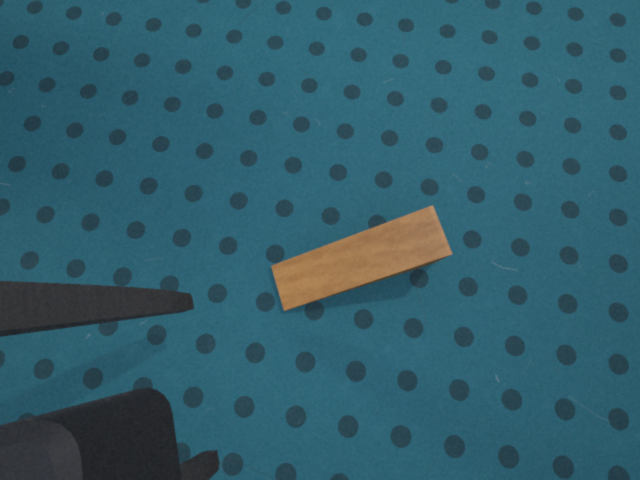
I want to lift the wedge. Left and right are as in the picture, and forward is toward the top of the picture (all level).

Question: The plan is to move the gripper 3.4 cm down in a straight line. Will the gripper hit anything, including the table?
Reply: Yes.
